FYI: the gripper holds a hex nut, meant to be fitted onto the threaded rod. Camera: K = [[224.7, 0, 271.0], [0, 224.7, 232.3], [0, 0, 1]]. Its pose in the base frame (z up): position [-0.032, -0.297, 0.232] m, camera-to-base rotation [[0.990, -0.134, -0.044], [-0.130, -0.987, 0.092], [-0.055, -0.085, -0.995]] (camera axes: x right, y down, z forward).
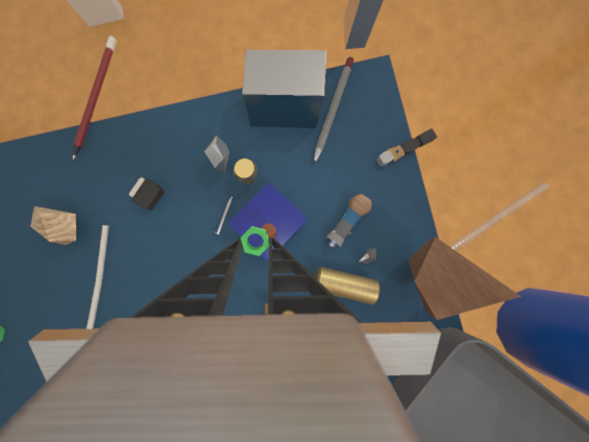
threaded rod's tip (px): (268, 230)
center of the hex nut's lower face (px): (256, 239)
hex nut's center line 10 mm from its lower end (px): (255, 241)
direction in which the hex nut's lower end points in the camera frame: [0.00, -0.15, 0.99]
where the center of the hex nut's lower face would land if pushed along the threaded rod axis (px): (257, 240)
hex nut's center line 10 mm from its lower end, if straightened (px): (254, 238)

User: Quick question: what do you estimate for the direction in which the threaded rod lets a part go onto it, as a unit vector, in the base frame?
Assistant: [0.00, 0.00, -1.00]

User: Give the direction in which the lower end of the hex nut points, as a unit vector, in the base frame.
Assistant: [-0.02, 0.24, -0.97]

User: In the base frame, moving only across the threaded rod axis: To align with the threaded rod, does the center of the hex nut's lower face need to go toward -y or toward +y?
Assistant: +y

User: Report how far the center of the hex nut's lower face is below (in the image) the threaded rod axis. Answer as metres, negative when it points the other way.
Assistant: 0.0080

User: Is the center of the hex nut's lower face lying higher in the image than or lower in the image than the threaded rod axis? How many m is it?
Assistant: 0.0080 m lower

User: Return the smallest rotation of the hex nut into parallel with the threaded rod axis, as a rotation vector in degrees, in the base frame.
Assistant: [-14, -1, 0]

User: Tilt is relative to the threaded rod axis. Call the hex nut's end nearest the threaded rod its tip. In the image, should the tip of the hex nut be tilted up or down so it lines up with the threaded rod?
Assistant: down

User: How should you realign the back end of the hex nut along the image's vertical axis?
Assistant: Tilt it up
